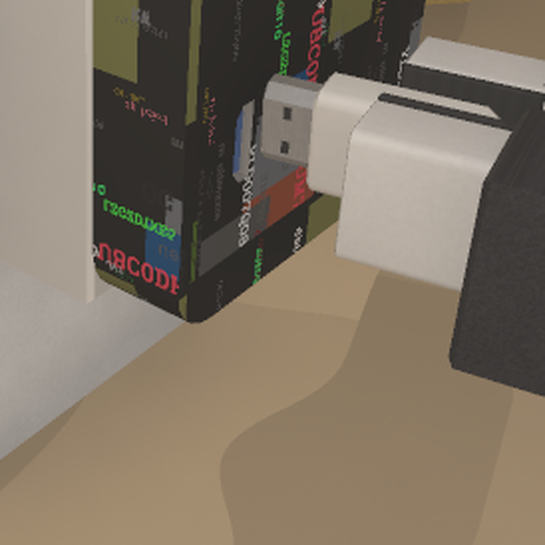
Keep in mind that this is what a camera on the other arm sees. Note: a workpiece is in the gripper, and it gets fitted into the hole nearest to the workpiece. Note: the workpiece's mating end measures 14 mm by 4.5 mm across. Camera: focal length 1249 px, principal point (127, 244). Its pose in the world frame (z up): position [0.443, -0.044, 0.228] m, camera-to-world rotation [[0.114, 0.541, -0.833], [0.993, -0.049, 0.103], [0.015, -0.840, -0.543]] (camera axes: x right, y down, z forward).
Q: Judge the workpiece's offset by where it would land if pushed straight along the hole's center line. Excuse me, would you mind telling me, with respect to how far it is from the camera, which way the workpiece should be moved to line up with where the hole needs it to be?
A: Farther from the camera

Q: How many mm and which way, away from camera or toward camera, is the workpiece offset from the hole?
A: 2.9 mm toward the camera.

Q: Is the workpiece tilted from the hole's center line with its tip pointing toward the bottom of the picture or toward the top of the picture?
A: Down

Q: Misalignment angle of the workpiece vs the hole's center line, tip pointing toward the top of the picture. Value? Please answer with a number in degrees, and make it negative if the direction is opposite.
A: -6

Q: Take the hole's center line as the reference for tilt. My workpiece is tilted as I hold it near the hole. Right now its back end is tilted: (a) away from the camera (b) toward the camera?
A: a

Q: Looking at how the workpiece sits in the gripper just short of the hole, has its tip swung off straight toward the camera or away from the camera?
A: Its tip has swung 10° toward the camera.

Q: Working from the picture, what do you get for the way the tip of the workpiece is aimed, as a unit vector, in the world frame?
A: [-0.56, -0.83, 0.00]

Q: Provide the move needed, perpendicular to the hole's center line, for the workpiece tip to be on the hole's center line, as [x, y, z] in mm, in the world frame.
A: [0.2, -0.2, -6.0]

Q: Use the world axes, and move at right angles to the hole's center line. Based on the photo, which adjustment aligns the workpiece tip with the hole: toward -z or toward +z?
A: -z
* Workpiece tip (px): (266, 118)
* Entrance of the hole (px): (242, 143)
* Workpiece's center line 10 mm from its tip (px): (325, 132)
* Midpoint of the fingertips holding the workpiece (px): (382, 141)
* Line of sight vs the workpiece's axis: 72°
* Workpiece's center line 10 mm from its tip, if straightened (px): (319, 137)
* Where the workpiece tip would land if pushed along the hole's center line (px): (246, 110)
